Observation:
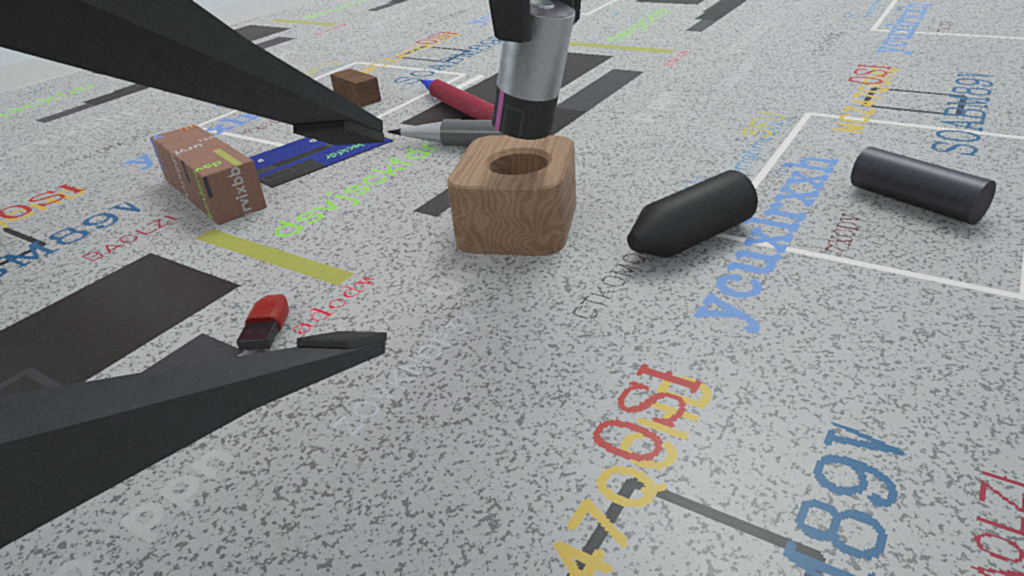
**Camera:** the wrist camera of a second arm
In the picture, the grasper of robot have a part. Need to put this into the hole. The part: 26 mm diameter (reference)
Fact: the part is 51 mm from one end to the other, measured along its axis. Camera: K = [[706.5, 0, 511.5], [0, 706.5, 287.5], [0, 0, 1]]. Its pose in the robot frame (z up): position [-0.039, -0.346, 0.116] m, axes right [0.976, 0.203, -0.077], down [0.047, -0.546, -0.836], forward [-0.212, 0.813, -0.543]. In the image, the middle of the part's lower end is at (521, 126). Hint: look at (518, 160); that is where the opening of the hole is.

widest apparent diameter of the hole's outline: 59 px
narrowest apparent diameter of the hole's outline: 23 px
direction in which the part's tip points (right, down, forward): [-0.15, 0.78, 0.61]
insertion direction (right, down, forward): [0.08, 0.84, 0.54]
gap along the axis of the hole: 19.1 mm
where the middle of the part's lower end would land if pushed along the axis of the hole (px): (524, 167)
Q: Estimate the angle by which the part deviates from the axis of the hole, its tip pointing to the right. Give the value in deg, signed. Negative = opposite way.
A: -13
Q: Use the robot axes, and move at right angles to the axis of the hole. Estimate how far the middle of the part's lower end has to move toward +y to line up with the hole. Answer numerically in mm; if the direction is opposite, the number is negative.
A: 7.8
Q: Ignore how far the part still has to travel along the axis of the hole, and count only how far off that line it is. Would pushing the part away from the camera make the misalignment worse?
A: No
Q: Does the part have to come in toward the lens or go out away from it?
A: out
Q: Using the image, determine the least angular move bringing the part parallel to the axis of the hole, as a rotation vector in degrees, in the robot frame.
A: [-2, -14, 0]
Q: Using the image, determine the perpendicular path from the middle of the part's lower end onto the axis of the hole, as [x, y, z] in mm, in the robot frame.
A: [-4.5, 7.8, 0.0]
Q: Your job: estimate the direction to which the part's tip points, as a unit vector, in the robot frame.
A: [-0.24, 0.04, -0.97]
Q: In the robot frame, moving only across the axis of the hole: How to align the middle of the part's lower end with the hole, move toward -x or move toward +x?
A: -x
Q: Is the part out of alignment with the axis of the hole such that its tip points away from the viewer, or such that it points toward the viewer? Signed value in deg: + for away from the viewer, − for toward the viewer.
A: 5
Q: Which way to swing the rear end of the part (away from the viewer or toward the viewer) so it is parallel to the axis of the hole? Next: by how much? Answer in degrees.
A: away, 5°
